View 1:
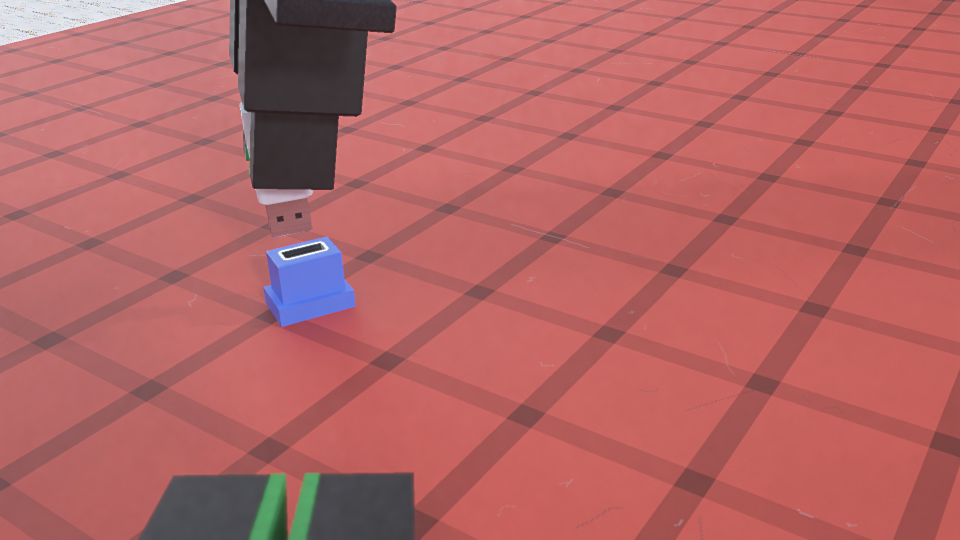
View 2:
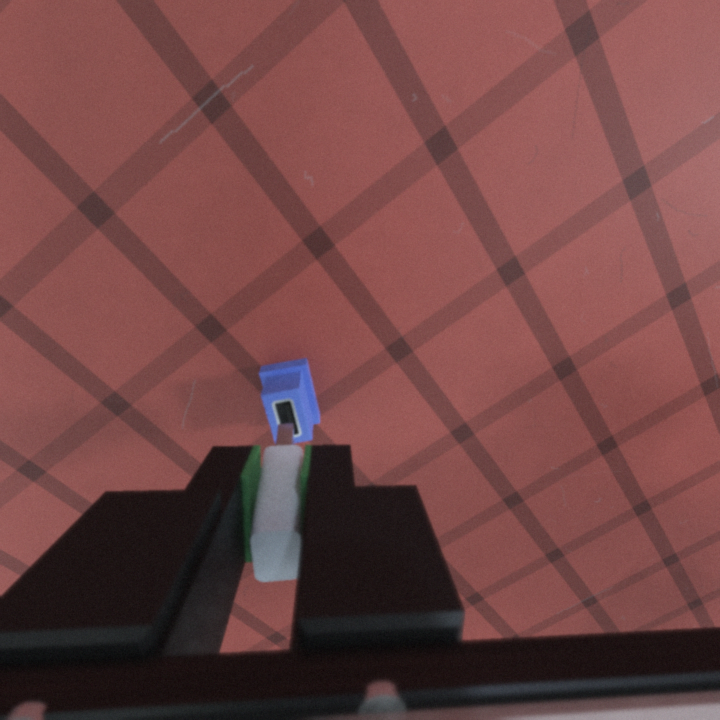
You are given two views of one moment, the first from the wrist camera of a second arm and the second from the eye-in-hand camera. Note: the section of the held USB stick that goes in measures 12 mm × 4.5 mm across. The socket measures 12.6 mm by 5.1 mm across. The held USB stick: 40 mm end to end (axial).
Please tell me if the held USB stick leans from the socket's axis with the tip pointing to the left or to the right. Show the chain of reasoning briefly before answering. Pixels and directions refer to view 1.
Tip at x=291, y=230
10 mm back along its center line: x=286, y=200
If it were straight, that would be at x=287, y=199
The difference has a component of 1.4 px to the left
At about 3.53 px/mm, that's 1.4 / 3.53 = 0.4 mm
Its back end leans asin(0.4 / 10) = 2° that way, so its tip points to the right
Answer: Right
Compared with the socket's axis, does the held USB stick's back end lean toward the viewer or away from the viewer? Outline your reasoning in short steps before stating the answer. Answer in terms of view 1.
Tip at x=291, y=230
10 mm back along its center line: x=286, y=200
If it were straight, that would be at x=287, y=199
The difference has a component of 0.6 px toward the viewer
At about 1.38 px/mm, that's 0.6 / 1.38 = 0.4 mm
Its back end leans asin(0.4 / 10) = 2° that way, so its tip points away from the viewer
Answer: Toward
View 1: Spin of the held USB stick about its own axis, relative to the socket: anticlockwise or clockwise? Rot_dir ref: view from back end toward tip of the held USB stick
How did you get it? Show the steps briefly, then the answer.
Across its tip, its midline runs from x=271, y=234 to x=311, y=227
Matched to the socket, that would run from x=271, y=236 to x=310, y=225
So it's rolled about 11° clockwise
Answer: Clockwise
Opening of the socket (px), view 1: x=303, y=250
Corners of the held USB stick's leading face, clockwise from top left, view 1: x=270, y=231, x=310, y=223, x=312, y=230, x=271, y=238
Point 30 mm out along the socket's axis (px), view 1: x=291, y=156
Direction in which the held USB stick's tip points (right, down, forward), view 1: [0.05, 0.85, 0.52]
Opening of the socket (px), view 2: x=287, y=419
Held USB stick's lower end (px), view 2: x=286, y=439
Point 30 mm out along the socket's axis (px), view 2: x=275, y=484
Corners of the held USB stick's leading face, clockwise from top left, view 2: x=278, y=423, x=293, y=422, x=294, y=455, x=280, y=455
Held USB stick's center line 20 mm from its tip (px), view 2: x=282, y=488
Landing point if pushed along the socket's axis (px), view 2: x=288, y=426
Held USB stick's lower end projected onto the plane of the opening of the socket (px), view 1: x=294, y=252
